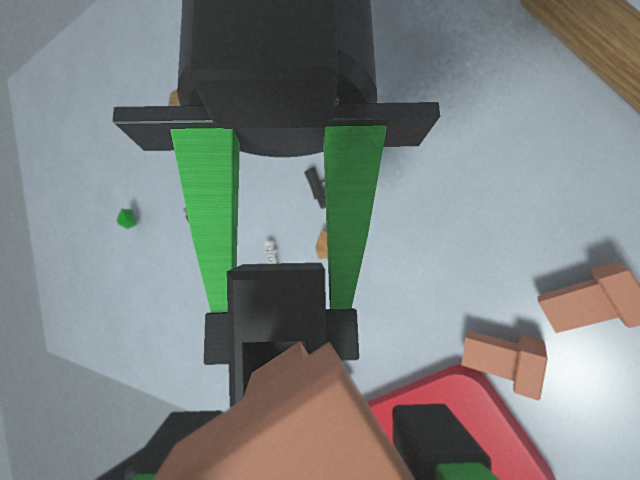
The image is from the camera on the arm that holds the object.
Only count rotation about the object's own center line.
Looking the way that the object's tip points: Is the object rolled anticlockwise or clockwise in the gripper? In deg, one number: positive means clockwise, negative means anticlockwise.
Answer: -31
